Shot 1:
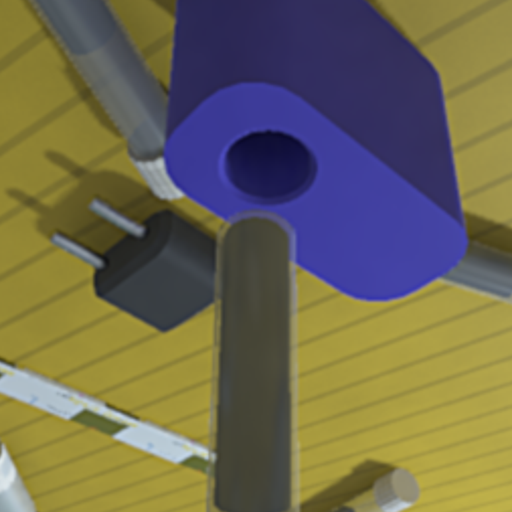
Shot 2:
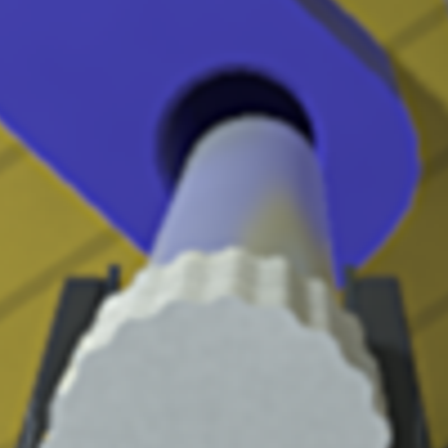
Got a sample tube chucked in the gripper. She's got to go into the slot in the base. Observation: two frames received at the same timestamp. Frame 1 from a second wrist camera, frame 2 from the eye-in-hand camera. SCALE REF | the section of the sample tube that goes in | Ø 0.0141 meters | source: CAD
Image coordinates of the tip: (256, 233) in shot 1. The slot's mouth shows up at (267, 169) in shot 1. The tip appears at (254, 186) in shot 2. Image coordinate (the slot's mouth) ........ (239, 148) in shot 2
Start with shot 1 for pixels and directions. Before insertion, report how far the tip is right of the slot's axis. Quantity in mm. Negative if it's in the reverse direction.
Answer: -2.1
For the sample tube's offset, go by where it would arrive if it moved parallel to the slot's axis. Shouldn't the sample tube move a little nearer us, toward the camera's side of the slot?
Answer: No
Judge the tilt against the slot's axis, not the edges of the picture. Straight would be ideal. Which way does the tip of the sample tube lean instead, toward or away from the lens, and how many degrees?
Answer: Toward the lens, 2.9°
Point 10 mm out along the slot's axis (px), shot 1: (268, 207)
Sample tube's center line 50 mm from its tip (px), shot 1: (252, 488)
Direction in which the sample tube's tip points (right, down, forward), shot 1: [0.00, -0.89, 0.45]
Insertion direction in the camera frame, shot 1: [-0.01, -0.87, 0.50]
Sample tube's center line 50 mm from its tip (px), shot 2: (240, 286)
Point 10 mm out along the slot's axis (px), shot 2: (236, 164)
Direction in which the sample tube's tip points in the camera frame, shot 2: [0.00, -0.02, 1.00]
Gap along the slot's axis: 17.2 mm
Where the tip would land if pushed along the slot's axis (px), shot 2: (258, 155)
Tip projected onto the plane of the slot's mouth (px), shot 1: (256, 166)
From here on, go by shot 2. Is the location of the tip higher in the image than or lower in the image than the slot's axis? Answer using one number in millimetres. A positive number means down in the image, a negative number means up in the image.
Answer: +0.8
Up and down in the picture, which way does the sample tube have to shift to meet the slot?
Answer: Up
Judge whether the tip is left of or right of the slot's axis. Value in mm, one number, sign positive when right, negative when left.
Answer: +2.1
